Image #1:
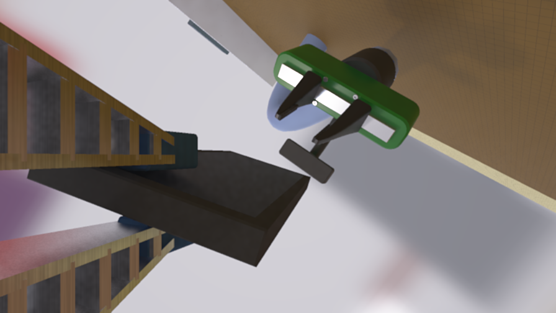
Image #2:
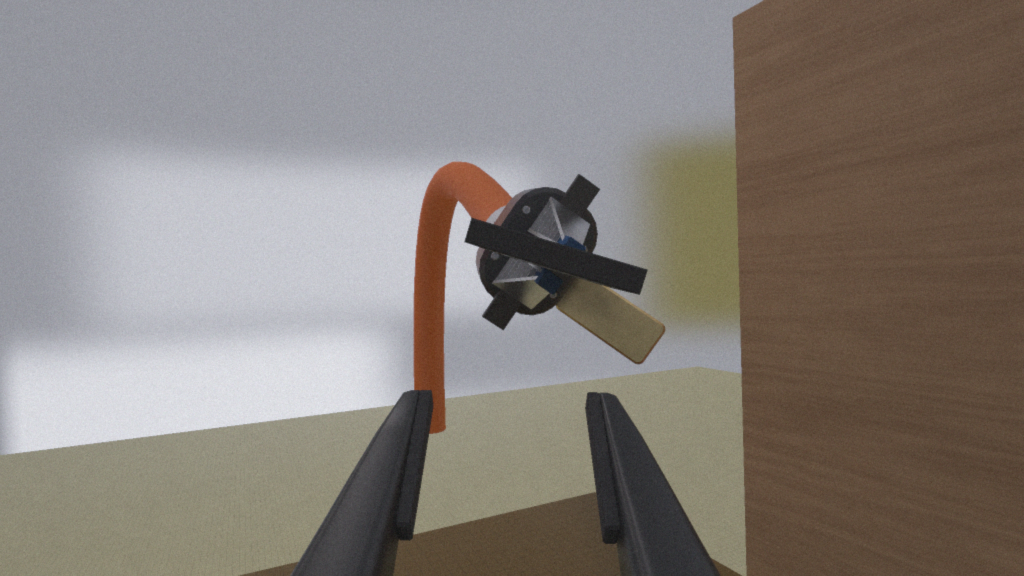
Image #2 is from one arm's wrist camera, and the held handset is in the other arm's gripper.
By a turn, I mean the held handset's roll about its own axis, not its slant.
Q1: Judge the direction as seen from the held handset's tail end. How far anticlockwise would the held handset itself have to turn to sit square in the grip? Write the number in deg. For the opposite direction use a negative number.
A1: 17
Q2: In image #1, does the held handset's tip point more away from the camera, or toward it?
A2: Away
